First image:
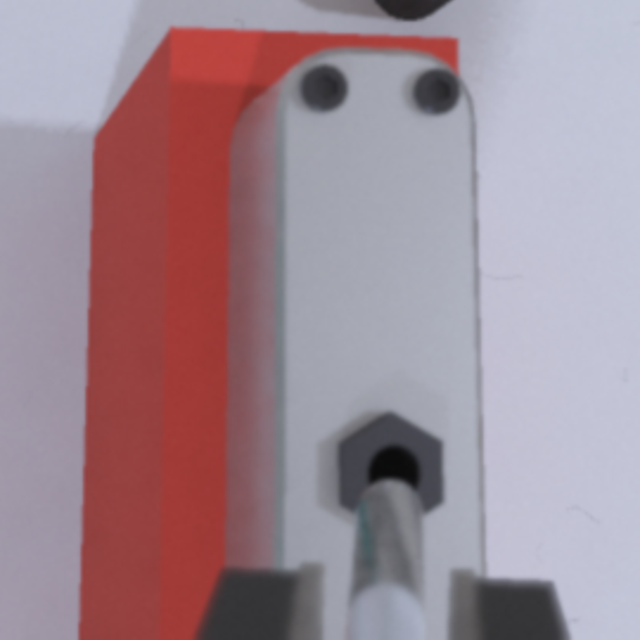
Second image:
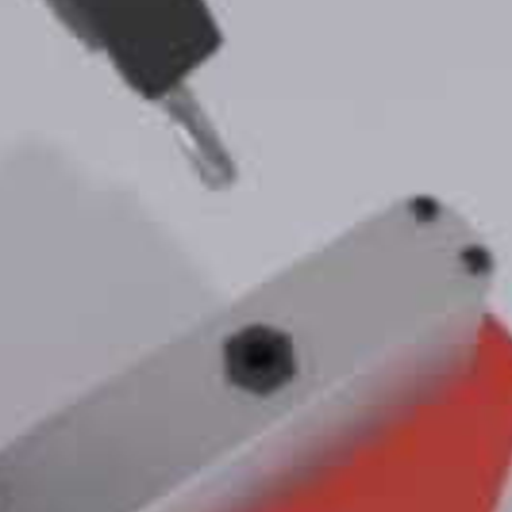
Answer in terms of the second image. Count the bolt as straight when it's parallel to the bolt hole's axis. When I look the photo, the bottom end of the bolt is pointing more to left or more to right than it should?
right

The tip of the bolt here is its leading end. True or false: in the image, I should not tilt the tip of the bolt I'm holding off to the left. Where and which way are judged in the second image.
False

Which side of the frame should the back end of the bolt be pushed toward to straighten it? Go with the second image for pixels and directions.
Right

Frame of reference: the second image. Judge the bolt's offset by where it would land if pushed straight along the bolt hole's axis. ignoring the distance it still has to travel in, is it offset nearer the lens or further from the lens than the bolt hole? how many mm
further from the lens, 8 mm

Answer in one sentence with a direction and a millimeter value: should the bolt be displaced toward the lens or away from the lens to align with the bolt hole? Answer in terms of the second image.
It should be displaced 8 mm toward the lens.

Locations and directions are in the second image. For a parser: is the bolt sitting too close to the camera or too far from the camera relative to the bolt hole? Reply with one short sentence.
It is too far from the camera.

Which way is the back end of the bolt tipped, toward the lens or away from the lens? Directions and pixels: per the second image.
Away from the lens

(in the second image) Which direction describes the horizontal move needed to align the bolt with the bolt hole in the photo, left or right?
Right

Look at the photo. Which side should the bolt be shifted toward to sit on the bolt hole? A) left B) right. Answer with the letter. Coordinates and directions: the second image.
B

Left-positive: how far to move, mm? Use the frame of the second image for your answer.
-8 mm
